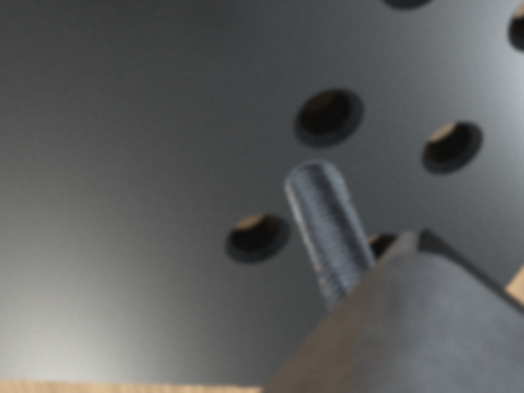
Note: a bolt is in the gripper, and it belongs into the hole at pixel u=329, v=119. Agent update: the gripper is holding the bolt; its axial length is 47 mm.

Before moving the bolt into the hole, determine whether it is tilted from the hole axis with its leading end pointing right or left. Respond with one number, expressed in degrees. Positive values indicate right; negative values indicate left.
4.1

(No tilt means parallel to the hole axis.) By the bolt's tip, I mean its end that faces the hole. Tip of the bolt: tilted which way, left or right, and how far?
4.1° to the right

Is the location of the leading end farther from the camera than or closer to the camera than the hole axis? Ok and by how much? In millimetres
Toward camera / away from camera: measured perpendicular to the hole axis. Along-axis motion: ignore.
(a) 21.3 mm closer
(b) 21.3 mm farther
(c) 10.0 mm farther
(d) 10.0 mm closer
d

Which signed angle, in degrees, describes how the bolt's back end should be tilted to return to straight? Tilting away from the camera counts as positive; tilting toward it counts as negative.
+7.4°

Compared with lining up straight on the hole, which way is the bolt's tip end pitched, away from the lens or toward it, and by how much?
Away from the lens, 7.4°

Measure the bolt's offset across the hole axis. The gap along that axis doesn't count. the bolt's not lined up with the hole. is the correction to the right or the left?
to the right

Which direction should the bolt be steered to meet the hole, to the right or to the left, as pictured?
It should be steered to the right.

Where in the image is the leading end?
(312, 180)

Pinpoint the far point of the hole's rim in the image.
(338, 137)

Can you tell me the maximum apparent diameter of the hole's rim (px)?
57

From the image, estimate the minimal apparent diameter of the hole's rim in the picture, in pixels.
41

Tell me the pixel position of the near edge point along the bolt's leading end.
(302, 161)

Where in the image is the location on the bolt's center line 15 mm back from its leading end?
(338, 249)

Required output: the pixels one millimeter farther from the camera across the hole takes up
4.6

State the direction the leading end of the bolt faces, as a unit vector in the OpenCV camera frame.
[-0.30, -0.75, 0.59]

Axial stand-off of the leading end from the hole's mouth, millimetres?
19.0 mm

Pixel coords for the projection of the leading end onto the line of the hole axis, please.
(373, 199)

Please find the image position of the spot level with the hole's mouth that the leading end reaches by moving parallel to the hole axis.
(269, 96)

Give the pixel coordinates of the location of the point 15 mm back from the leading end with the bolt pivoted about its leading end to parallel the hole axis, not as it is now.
(350, 254)
